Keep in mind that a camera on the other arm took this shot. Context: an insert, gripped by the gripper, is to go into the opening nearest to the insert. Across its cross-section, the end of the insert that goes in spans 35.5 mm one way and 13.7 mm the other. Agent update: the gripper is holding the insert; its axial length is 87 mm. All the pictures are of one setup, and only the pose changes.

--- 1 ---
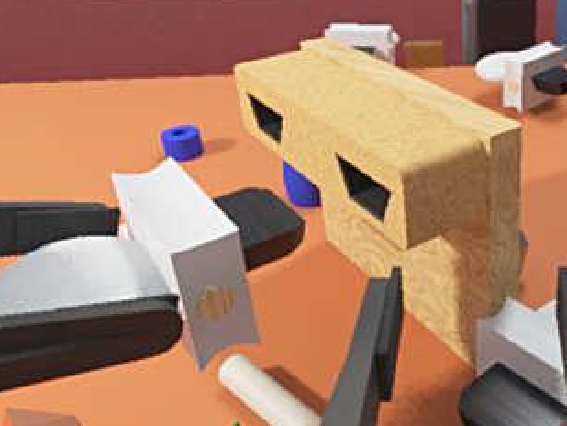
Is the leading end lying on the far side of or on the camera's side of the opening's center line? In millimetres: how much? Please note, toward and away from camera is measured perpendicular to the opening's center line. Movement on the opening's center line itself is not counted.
0 mm
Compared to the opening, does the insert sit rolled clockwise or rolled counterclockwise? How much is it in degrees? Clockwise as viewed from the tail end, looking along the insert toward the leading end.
0.0°
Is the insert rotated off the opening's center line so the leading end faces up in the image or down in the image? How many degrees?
0.0°
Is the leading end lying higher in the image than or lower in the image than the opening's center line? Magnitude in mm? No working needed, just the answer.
0 mm
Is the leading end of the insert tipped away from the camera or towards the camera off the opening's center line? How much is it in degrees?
0.0°
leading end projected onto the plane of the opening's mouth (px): (363,190)
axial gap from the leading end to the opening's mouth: 29 mm

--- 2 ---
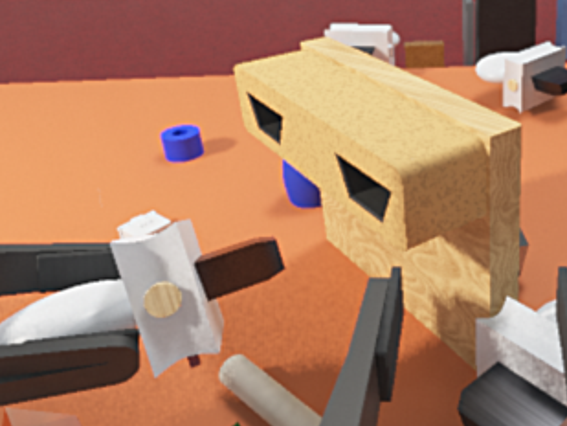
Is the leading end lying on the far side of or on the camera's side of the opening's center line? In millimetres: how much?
12 mm to the far side
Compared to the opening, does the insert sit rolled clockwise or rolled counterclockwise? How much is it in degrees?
29.9° counterclockwise
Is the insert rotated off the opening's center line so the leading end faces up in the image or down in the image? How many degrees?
2.7° down
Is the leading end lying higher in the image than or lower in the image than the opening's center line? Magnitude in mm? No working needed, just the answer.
10 mm lower
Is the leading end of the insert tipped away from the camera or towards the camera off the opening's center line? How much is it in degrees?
14.7° towards
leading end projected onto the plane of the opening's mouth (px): (360,220)
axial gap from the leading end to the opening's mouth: 33 mm

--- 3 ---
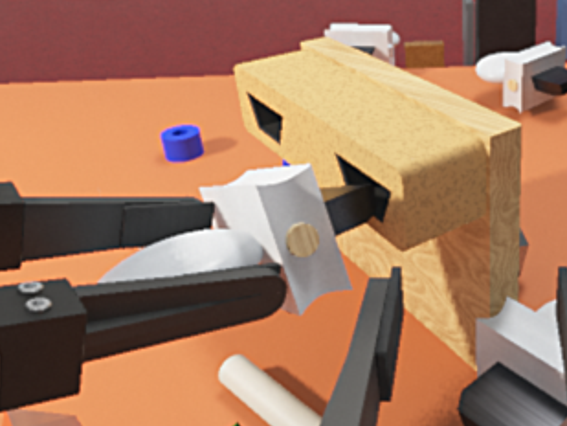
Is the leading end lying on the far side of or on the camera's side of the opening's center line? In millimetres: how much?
1 mm to the far side
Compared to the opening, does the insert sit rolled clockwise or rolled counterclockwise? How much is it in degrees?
23.7° counterclockwise
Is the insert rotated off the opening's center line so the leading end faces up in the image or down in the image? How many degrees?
1.4° up
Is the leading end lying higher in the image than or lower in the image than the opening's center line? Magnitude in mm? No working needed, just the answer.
3 mm lower
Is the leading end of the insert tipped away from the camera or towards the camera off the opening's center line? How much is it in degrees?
1.8° away
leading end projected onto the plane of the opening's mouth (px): (364,197)
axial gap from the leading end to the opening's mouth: 2 mm

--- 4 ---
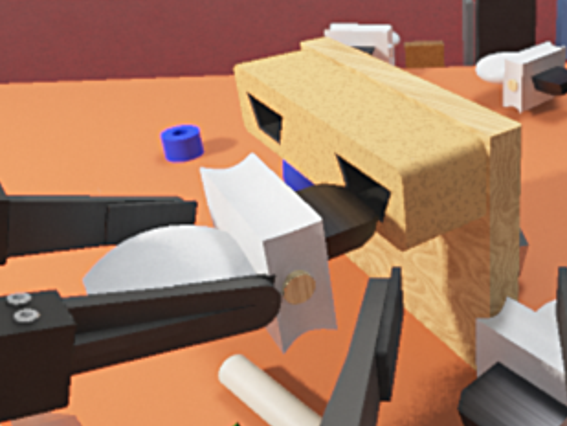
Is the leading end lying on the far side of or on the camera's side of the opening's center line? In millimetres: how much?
2 mm to the camera's side
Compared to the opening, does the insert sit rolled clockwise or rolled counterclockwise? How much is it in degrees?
1.2° counterclockwise
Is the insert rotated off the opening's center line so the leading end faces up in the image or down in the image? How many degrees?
1.5° down
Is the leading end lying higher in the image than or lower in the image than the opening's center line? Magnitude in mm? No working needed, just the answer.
7 mm lower
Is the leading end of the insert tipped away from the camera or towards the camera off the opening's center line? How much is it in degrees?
2.4° towards
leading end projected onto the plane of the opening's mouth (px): (371,208)
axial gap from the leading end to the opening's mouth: 4 mm

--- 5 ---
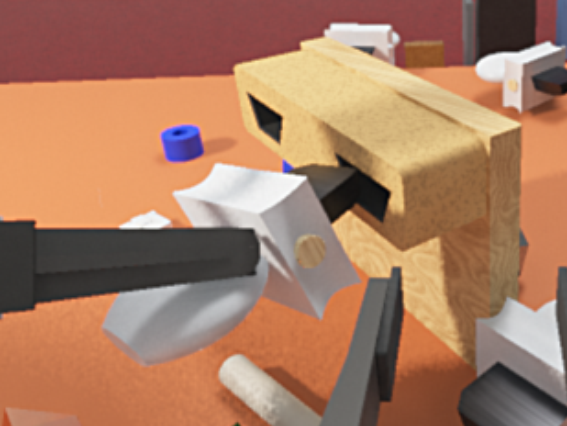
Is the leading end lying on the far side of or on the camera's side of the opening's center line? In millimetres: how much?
4 mm to the far side
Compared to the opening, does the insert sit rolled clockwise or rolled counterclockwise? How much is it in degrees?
13.1° counterclockwise
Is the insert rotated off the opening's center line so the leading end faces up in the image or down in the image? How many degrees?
16.8° up
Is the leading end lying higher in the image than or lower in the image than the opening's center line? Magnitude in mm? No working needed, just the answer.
7 mm higher
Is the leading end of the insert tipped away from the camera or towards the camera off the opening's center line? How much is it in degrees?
4.4° away
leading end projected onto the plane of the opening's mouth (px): (352,174)
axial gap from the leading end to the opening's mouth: 5 mm

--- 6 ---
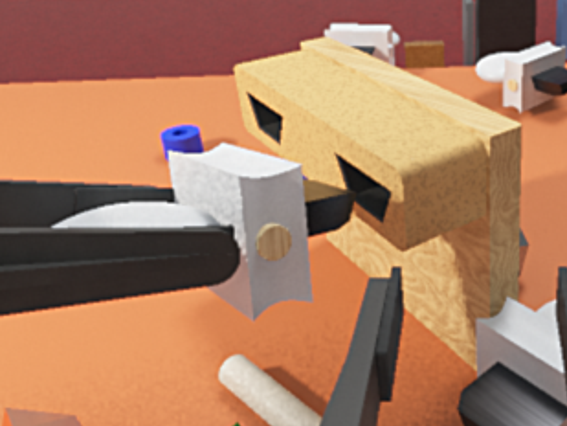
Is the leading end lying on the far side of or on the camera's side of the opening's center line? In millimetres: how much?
6 mm to the camera's side
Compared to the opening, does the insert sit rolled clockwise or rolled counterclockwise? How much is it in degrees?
13.1° counterclockwise
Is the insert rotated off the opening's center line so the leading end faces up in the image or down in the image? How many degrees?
7.4° down
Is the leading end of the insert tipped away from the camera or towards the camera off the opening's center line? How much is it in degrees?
6.3° away
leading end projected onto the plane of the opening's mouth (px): (370,188)
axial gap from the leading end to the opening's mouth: 14 mm

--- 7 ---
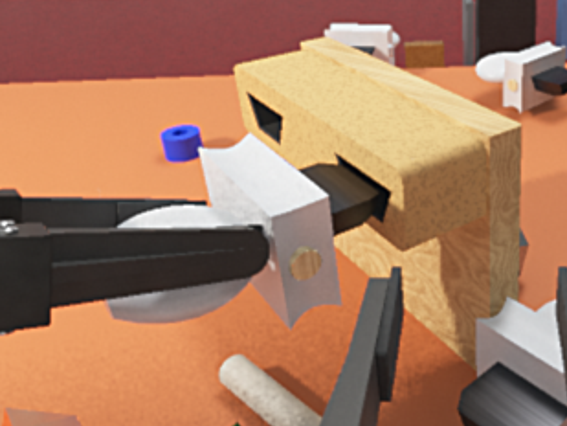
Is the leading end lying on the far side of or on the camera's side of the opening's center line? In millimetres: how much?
0 mm
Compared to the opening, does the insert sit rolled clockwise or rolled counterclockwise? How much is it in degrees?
0.0°
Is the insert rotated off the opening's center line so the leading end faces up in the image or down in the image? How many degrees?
0.0°
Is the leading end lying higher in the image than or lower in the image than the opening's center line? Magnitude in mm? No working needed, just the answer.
0 mm
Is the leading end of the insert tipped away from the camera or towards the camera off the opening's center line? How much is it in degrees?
0.0°
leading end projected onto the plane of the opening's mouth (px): (363,189)
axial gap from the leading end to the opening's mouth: 1 mm
